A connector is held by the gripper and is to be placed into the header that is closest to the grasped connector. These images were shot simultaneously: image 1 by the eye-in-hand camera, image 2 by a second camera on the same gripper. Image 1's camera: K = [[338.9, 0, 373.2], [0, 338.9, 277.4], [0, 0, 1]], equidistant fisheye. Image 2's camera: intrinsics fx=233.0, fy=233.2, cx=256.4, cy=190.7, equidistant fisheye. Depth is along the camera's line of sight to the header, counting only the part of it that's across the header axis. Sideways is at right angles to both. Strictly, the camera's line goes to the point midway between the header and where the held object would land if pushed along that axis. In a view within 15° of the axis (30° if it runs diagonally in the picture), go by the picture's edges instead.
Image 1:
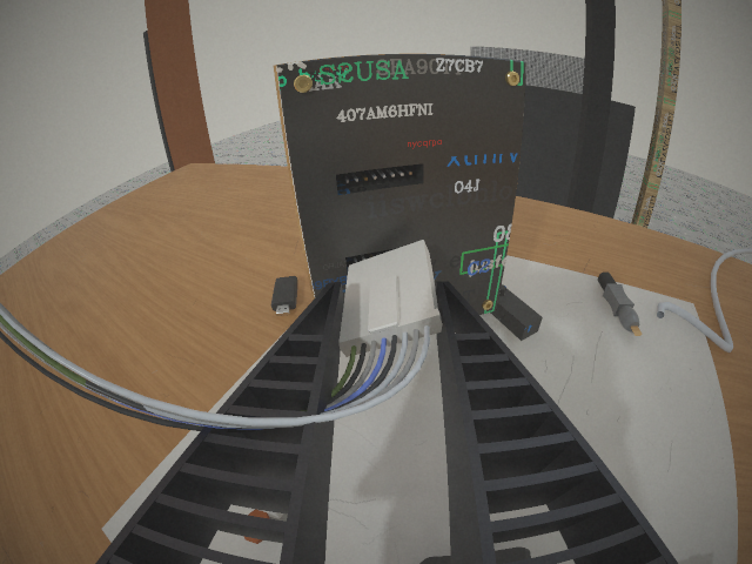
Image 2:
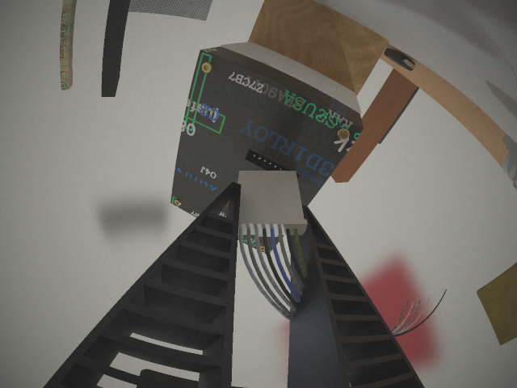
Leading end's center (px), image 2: [267, 175]
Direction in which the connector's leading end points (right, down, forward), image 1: [0.03, -0.64, 0.77]
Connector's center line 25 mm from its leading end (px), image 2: [268, 219]
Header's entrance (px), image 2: [271, 166]
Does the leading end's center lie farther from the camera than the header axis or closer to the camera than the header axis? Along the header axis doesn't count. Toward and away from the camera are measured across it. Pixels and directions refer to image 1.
Closer
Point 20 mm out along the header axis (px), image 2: [257, 195]
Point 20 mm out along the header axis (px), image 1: [407, 298]
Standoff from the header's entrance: 3.6 mm
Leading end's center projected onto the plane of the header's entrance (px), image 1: [385, 252]
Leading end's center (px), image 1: [388, 258]
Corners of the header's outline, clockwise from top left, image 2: [249, 148], [299, 175], [293, 184], [244, 159]
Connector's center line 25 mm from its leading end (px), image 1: [389, 323]
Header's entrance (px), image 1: [385, 258]
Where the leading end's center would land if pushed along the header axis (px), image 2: [269, 170]
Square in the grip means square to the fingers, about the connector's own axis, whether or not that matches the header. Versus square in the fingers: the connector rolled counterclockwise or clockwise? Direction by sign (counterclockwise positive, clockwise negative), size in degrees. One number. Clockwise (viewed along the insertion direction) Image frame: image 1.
22
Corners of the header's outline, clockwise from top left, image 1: [345, 257], [422, 243], [422, 259], [347, 273]
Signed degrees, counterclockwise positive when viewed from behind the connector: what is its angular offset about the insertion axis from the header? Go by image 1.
+21
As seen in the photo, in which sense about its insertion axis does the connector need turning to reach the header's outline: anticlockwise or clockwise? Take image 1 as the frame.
clockwise
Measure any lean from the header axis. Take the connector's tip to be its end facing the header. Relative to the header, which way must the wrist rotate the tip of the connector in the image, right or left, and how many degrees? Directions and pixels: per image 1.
Left, 16 degrees
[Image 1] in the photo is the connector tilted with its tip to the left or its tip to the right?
right
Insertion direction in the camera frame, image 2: [0.31, -0.59, 0.75]
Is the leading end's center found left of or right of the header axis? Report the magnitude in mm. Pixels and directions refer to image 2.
0.0 mm
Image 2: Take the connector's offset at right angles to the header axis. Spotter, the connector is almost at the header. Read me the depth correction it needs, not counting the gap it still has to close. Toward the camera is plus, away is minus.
+2.1 mm
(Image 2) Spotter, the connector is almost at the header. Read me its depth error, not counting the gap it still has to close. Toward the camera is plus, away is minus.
-2.1 mm
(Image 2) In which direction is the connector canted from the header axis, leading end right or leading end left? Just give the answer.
Left
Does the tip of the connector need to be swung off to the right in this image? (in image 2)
Yes.
